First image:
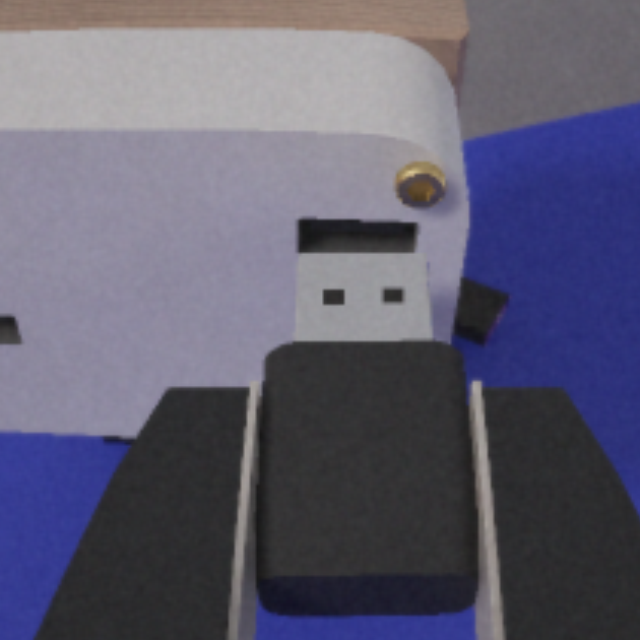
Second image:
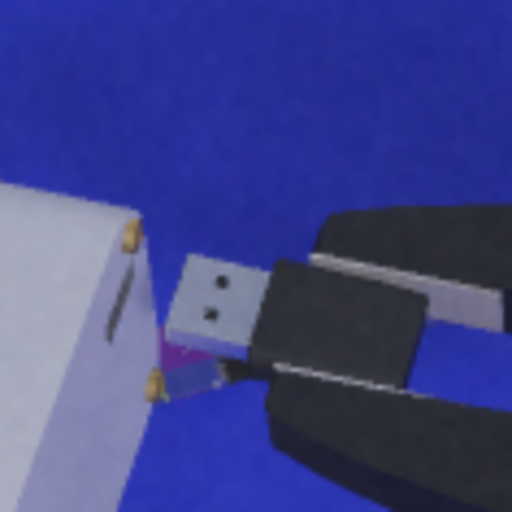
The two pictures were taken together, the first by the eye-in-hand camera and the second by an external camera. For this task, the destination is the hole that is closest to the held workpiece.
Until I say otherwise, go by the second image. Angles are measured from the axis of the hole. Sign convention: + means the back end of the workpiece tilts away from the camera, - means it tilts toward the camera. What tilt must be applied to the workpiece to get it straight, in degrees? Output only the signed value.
-4

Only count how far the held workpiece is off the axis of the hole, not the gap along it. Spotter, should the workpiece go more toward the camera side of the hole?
No

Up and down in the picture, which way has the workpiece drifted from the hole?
Up
